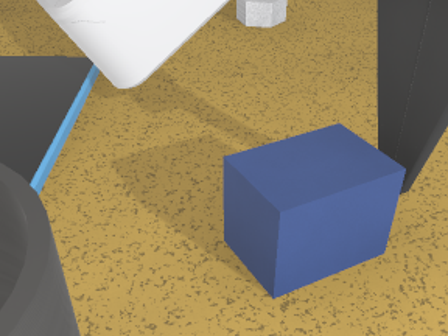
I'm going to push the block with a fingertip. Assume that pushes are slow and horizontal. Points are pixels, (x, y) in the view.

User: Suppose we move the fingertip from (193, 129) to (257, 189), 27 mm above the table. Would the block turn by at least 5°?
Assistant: Yes
